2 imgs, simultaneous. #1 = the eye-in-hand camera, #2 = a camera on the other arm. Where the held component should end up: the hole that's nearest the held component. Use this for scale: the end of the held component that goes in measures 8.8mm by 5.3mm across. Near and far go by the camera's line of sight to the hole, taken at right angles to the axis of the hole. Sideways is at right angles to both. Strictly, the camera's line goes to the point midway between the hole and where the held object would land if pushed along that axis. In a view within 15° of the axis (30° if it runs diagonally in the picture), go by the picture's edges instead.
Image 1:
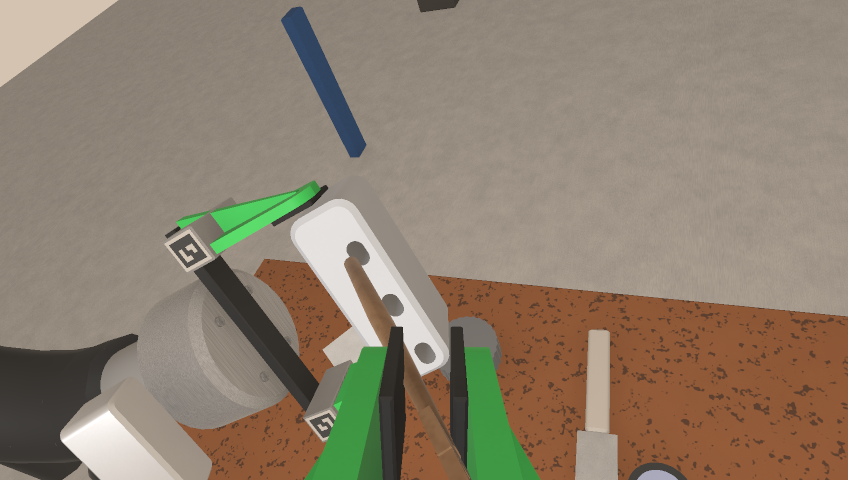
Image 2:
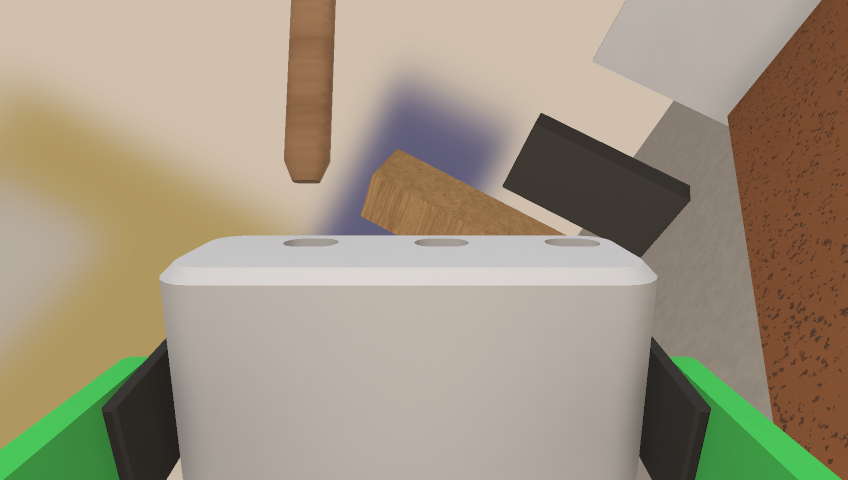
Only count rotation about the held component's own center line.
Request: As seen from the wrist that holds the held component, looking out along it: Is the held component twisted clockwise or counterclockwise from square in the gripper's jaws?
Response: counterclockwise

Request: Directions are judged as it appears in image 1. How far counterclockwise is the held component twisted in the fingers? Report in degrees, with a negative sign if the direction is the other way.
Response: 27

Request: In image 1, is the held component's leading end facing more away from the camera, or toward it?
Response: away
